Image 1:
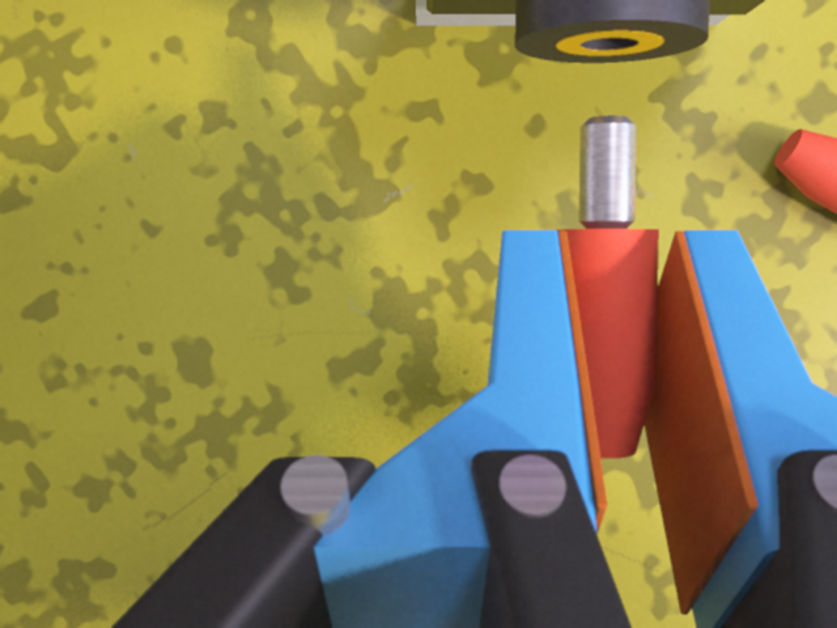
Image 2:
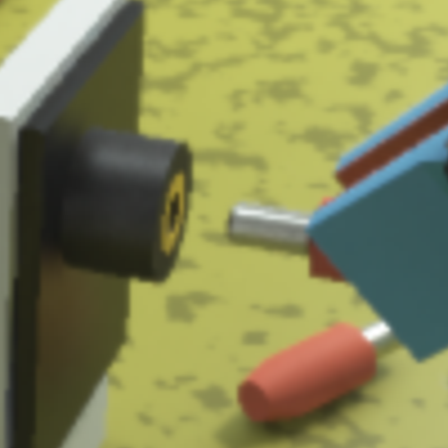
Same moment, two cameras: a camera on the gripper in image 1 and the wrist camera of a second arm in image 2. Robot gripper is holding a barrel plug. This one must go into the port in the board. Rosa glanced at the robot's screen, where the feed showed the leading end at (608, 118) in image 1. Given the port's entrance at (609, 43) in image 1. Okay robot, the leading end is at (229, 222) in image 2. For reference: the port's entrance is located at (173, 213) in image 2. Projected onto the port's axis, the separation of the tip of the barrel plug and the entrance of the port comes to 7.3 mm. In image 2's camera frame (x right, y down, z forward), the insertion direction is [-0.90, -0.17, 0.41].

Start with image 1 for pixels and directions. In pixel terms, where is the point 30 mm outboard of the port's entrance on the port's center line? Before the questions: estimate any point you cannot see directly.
(603, 345)

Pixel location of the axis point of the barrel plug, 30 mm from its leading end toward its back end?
(603, 416)

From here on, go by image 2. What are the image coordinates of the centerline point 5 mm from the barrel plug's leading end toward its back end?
(269, 228)

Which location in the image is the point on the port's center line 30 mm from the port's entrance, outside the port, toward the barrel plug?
(415, 254)

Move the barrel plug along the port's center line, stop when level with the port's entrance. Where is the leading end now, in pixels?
(173, 212)

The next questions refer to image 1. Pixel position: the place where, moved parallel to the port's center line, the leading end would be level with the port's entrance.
(609, 43)
